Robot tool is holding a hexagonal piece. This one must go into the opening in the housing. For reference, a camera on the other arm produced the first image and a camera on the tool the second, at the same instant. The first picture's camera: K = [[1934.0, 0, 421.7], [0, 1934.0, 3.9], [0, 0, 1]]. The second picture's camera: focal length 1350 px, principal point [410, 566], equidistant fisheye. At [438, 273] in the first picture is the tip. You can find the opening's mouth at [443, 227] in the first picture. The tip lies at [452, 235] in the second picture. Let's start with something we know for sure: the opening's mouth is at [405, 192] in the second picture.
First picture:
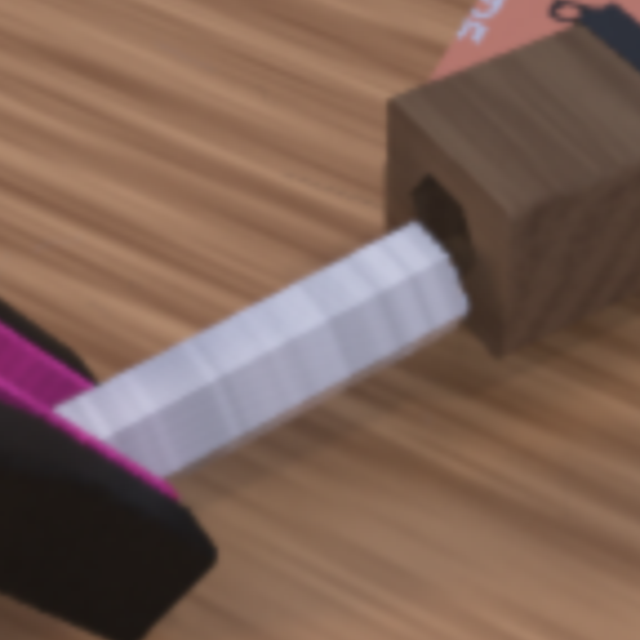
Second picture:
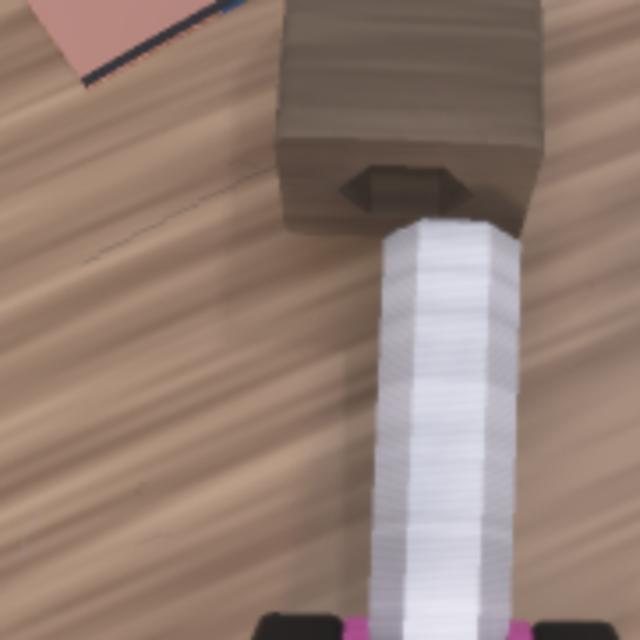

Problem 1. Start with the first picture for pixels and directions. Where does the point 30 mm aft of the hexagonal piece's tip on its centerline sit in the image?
[206, 397]
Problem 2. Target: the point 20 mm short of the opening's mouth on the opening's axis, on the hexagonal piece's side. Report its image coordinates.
[294, 292]
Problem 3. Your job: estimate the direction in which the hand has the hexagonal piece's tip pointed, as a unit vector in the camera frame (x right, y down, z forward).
[0.84, -0.39, 0.39]
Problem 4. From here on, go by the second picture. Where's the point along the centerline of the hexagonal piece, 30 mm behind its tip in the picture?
[442, 534]
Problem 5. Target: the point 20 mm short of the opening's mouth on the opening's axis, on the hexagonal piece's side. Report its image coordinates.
[400, 382]
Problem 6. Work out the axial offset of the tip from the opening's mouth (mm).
3.9 mm
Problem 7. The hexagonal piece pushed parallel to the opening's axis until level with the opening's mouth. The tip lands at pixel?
[453, 200]
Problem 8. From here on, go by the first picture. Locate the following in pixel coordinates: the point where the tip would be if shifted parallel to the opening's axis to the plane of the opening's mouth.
[466, 261]
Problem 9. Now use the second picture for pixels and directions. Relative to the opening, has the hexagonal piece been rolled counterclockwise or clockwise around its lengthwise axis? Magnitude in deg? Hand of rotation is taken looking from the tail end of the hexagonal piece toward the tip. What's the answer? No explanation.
Counterclockwise, 2 degrees
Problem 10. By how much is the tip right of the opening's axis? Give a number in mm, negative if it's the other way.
4.8
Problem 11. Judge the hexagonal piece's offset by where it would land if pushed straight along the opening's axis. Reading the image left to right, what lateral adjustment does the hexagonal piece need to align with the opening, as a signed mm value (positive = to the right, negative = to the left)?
-4.8 mm
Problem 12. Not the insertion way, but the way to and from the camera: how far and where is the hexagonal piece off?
1.6 mm too far from the camera
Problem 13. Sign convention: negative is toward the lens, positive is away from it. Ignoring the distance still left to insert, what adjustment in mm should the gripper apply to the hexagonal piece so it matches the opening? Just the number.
-1.6
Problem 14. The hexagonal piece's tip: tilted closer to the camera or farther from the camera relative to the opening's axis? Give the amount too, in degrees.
Closer, 6 degrees
